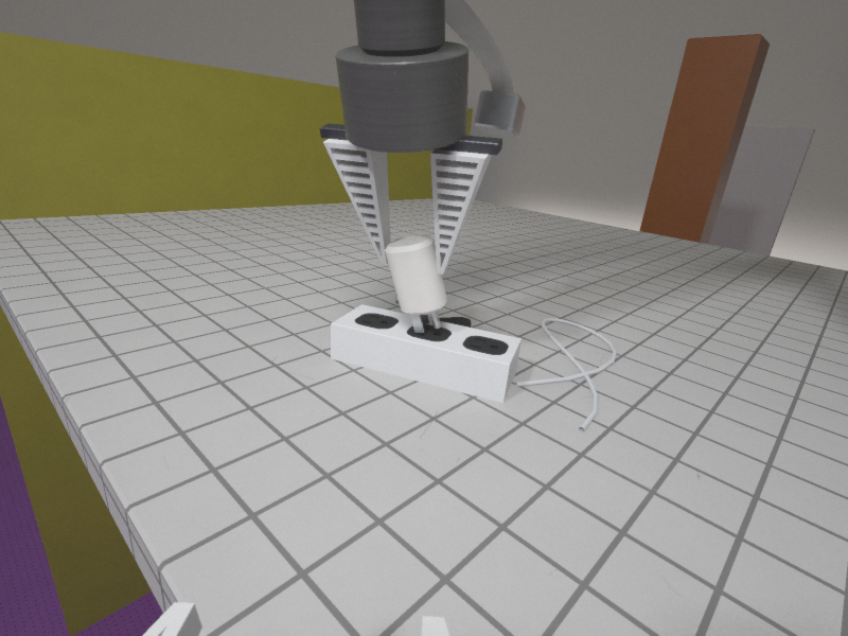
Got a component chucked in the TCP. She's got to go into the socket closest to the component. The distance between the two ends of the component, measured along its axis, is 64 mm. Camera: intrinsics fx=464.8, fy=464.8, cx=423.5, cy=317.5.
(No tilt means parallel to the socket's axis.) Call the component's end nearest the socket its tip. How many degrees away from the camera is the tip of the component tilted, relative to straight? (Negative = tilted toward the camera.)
4.8°

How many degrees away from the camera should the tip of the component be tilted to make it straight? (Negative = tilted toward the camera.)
-4.8°

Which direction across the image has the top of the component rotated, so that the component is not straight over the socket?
Left

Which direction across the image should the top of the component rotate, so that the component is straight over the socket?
Right

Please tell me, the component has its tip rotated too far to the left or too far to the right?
Too far to the right.
